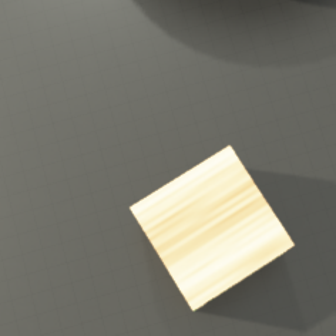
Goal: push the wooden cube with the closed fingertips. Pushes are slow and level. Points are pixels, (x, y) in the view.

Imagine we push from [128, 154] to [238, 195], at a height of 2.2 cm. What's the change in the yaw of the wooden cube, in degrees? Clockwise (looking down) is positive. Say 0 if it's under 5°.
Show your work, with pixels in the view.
In the view, it goes mostly right.
The center of mass is at [211, 231].
The push's line passes above the center of mass.
Pushing right, above the center of mass, turns it clockwise.
Answer: 26
